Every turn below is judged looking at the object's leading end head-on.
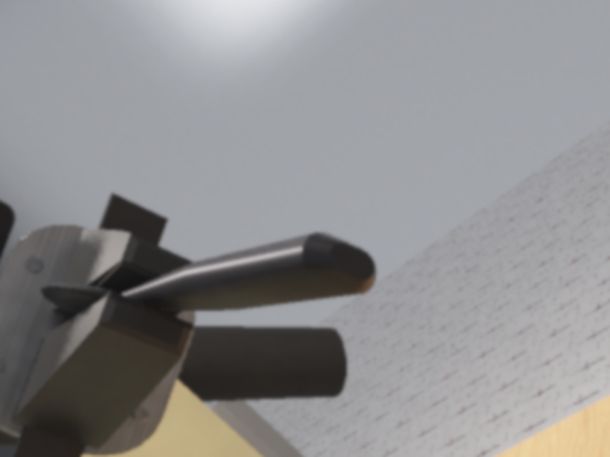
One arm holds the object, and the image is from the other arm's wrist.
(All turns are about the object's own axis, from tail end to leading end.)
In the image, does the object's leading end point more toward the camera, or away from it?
Toward

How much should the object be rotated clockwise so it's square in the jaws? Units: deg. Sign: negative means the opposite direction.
6
